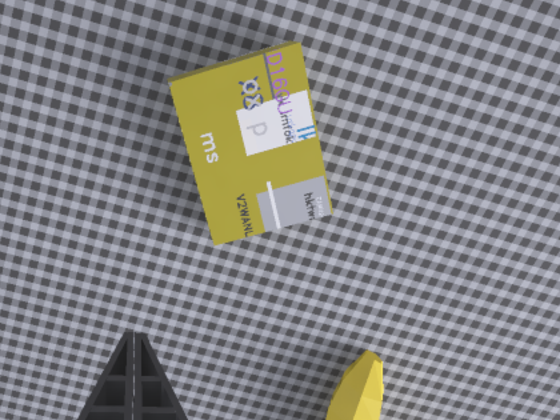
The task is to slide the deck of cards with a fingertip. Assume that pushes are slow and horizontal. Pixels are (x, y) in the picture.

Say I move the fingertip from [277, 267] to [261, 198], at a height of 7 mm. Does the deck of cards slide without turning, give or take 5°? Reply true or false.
true
